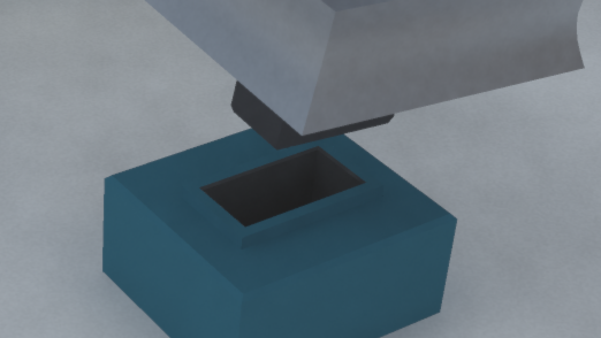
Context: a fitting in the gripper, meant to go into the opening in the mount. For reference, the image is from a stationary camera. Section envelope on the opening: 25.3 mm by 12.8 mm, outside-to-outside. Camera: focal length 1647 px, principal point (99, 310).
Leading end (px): (311, 117)
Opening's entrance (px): (283, 185)
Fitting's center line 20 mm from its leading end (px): (340, 11)
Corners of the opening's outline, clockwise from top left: (202, 188), (317, 147), (362, 182), (245, 225)
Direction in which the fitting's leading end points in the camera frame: [-0.15, 0.77, 0.62]
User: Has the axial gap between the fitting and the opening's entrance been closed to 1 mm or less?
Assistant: No
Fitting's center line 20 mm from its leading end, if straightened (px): (323, 10)
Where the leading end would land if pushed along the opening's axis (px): (301, 199)
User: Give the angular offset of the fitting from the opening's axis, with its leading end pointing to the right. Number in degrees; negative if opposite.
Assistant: -8
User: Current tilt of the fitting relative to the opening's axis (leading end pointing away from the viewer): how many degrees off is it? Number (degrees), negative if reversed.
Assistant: -1
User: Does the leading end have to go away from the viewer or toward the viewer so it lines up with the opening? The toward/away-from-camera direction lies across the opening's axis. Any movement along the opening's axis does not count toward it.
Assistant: Away
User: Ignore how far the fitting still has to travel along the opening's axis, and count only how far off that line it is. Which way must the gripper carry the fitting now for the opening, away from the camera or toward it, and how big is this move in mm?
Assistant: Away from the camera, 4 mm.
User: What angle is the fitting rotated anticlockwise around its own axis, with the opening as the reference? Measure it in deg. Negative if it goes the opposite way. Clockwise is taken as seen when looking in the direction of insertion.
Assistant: 1
